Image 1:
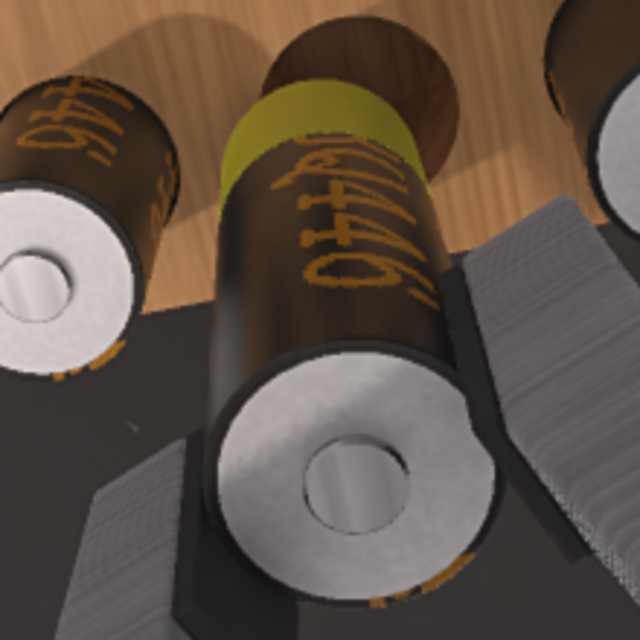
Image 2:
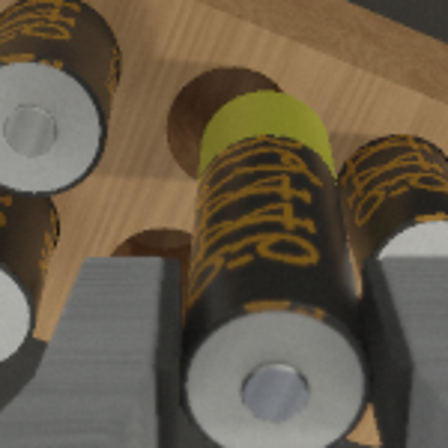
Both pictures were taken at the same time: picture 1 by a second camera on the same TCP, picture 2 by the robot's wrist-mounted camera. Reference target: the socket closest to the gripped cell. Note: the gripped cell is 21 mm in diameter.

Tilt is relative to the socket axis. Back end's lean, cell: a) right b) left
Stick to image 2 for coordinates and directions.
b
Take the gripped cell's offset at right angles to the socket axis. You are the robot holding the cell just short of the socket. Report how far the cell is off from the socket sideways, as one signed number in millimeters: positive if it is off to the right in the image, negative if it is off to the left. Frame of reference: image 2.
+5 mm
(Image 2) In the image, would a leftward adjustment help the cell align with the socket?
Yes
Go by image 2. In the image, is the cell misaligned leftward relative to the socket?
No
